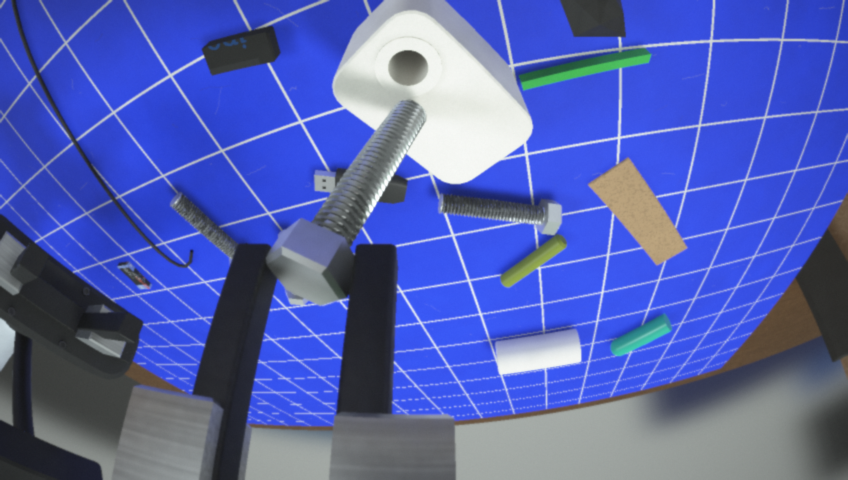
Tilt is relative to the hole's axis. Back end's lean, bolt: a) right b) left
b

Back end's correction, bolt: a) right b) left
a

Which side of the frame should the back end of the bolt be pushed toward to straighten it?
Right

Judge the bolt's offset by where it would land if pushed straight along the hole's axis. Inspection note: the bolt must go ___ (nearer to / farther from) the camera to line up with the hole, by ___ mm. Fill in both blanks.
Nearer to, 14.4 mm

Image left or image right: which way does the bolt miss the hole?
Image right

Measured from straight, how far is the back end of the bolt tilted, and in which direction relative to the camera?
2°, away from the camera
